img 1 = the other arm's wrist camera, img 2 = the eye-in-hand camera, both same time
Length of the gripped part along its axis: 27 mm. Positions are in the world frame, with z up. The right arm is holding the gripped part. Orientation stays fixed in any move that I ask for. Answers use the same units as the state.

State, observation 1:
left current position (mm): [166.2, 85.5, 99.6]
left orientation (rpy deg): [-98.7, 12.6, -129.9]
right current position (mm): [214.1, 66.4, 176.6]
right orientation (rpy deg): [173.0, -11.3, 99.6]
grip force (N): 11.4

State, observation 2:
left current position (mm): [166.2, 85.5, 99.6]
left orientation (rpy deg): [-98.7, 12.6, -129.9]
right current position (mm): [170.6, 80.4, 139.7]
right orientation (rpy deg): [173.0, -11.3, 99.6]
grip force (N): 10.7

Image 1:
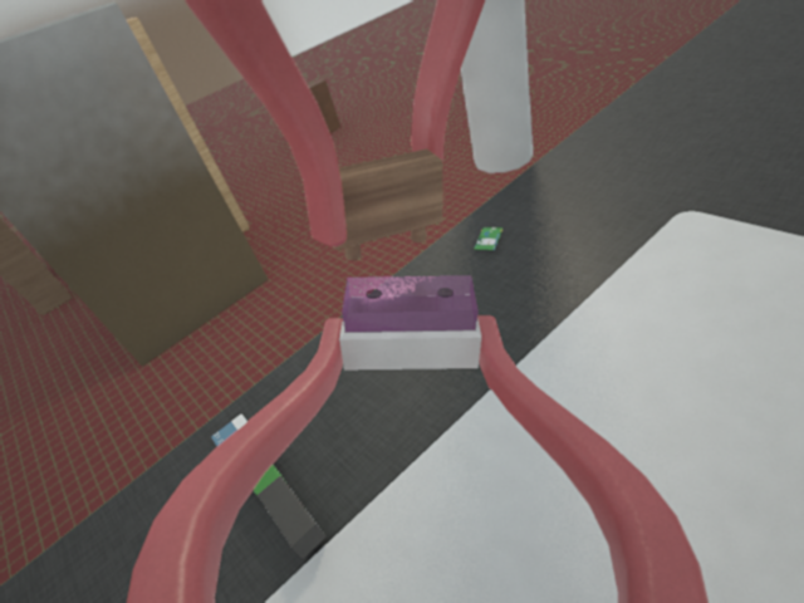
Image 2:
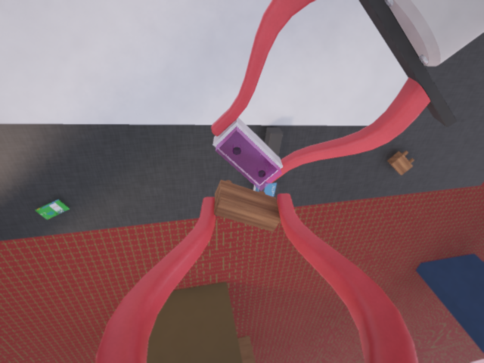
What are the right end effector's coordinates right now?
[170.6, 80.4, 139.7]

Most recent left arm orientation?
[-98.7, 12.6, -129.9]
